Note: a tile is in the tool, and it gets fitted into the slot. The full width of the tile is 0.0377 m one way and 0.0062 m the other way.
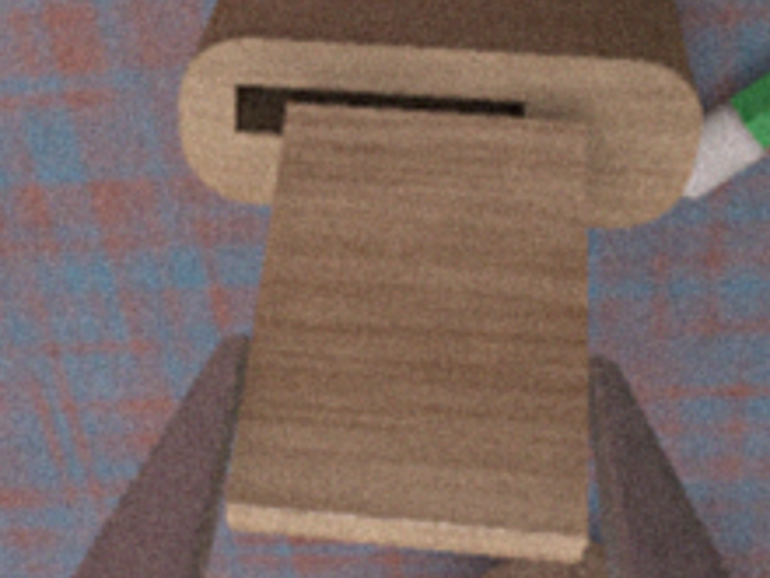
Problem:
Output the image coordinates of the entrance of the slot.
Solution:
(377, 117)

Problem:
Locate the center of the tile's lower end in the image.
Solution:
(434, 128)

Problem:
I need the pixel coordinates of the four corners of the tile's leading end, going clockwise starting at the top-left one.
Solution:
(288, 102), (586, 121), (579, 154), (289, 135)

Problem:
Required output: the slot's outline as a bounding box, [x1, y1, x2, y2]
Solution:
[233, 83, 526, 151]

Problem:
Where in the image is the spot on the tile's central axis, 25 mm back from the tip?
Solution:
(422, 287)

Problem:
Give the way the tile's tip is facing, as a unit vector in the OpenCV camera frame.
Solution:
[0.12, -0.84, 0.53]

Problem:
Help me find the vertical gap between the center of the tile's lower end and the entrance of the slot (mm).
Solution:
7.3 mm

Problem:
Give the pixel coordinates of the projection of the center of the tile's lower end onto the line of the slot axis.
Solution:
(372, 144)

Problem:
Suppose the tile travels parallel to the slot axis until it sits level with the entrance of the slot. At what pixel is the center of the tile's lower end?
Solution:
(436, 102)

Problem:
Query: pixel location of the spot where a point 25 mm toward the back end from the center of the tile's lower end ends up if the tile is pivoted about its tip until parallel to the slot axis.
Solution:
(424, 234)

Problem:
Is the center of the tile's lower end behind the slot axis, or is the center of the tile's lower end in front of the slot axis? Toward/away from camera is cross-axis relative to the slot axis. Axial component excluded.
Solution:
In front

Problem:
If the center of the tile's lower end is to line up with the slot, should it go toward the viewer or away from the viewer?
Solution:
Away

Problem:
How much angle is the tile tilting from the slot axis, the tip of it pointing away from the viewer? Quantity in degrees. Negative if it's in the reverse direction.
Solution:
-20

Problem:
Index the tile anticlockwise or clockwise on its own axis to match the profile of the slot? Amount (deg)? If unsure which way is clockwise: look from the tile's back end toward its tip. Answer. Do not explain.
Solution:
Anticlockwise, 1°

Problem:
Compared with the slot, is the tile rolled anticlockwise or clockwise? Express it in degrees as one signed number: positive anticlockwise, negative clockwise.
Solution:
-1
